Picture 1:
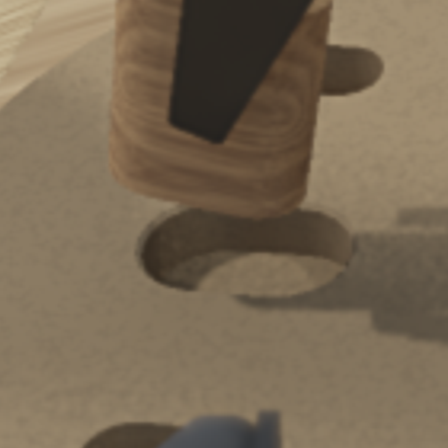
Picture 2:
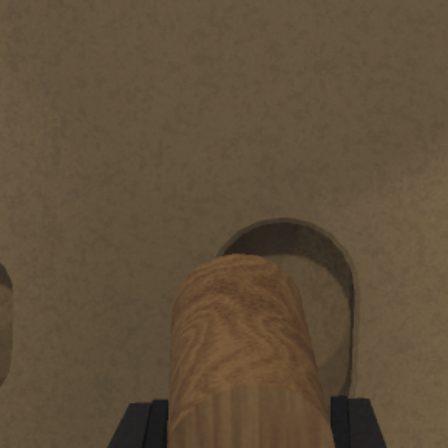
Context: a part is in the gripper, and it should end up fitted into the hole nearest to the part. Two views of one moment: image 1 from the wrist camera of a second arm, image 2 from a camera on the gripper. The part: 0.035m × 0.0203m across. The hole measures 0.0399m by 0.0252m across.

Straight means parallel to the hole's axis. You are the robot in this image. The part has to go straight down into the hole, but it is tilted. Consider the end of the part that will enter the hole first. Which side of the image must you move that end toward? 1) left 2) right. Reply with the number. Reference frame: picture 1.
2
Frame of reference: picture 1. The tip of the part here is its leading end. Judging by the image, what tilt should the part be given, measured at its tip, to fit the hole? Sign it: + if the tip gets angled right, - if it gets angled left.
14.2°
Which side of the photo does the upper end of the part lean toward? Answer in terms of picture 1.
The right.
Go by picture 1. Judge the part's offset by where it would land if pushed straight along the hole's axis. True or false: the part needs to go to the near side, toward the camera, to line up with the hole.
False
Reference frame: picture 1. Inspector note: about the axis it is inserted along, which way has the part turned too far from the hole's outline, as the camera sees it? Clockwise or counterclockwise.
counterclockwise
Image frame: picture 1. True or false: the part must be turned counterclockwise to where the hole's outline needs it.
False
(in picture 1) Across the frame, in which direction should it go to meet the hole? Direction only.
right
